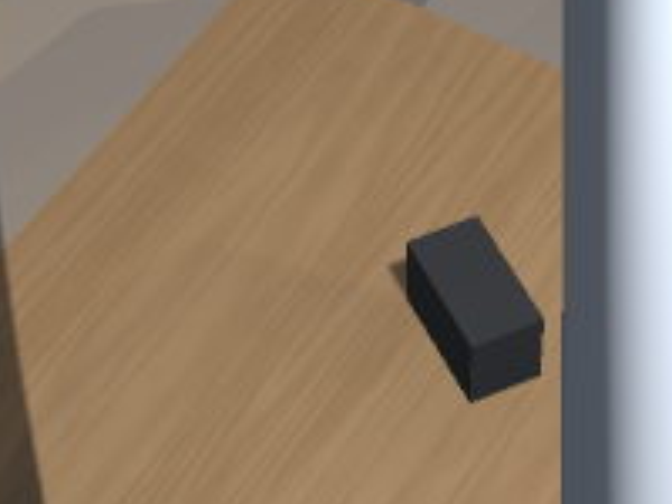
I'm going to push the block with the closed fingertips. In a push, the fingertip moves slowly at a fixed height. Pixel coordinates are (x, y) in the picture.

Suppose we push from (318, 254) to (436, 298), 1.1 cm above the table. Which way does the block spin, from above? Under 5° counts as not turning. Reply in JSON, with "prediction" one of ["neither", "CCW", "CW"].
{"prediction": "CW"}
